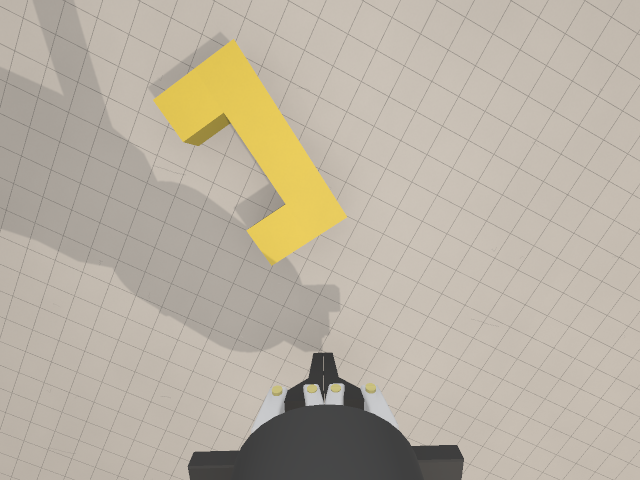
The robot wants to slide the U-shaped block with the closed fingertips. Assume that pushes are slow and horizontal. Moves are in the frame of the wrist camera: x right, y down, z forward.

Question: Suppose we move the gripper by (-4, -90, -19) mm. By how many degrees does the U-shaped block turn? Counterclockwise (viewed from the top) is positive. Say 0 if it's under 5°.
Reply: 13

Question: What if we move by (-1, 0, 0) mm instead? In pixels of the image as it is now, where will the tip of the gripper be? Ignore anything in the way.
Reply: (321, 361)
